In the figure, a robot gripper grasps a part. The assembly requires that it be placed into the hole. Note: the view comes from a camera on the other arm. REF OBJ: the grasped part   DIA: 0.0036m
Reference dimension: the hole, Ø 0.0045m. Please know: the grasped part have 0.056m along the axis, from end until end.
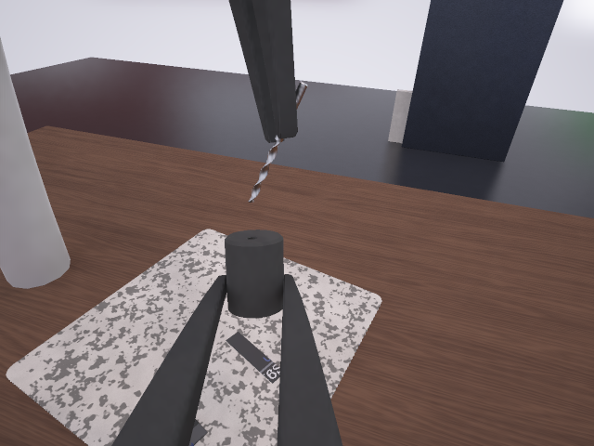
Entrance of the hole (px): (251, 237)
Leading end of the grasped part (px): (250, 201)
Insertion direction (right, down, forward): [0.01, 0.98, 0.21]
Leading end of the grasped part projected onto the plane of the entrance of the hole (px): (252, 238)
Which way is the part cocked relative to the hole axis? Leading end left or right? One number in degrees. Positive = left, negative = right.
+23.5
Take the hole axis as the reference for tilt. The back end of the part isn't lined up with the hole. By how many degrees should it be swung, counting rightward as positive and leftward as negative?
-23.5°
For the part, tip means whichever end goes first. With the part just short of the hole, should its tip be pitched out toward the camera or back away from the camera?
Out toward the camera
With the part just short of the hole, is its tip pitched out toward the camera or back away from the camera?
Back away from the camera
